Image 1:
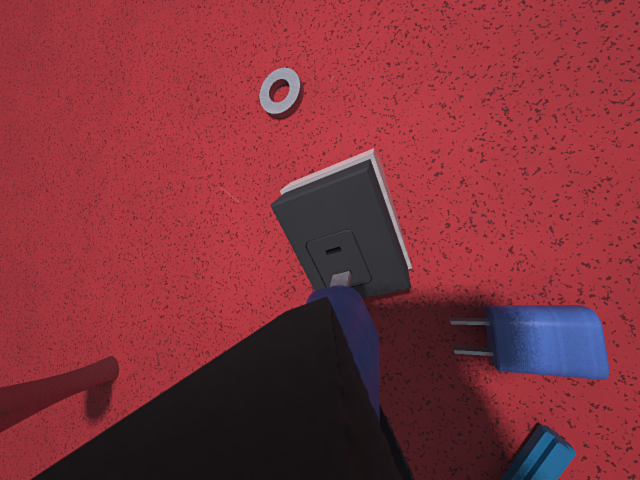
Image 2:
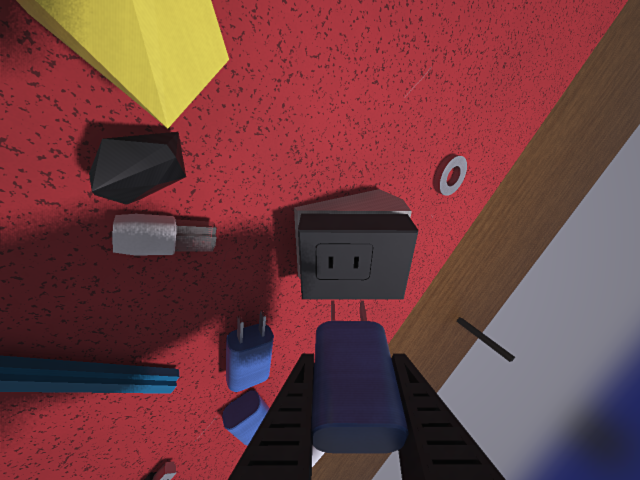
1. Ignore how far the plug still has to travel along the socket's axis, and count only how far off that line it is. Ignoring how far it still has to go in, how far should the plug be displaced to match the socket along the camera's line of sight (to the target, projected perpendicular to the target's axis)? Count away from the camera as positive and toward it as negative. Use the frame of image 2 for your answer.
-7 mm
